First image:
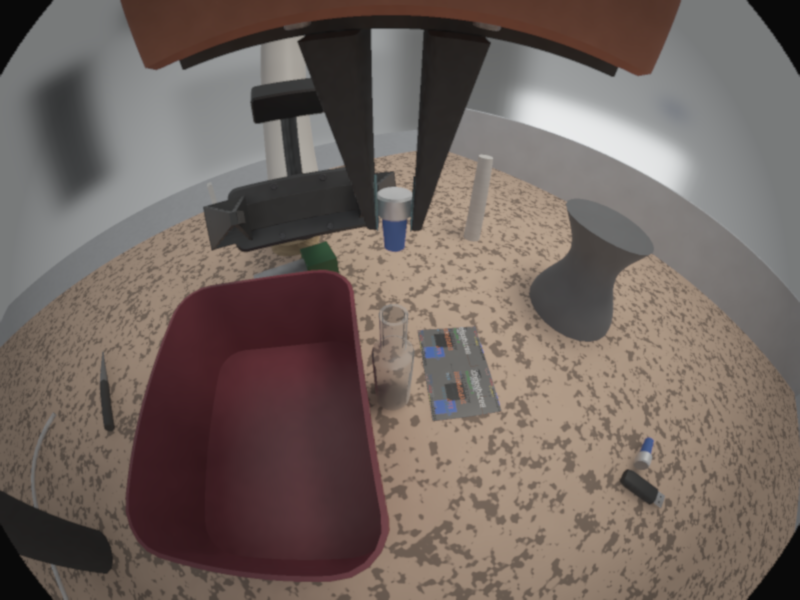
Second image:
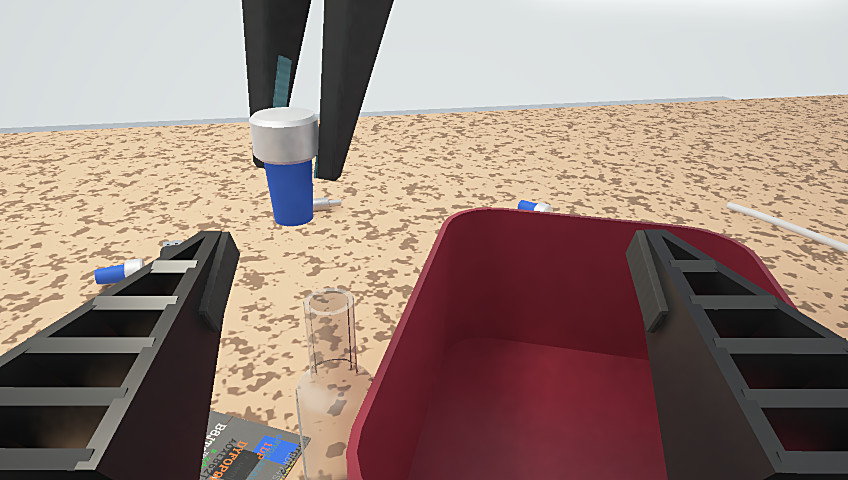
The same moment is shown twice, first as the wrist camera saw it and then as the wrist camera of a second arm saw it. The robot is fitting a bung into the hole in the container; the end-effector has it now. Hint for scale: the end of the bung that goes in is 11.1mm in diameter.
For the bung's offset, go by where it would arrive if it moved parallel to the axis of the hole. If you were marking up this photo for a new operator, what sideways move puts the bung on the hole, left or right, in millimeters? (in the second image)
Right, 7.4 mm
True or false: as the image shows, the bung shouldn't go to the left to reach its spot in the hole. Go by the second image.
True
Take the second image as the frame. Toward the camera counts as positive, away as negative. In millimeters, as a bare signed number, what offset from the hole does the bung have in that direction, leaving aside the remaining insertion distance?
10.3
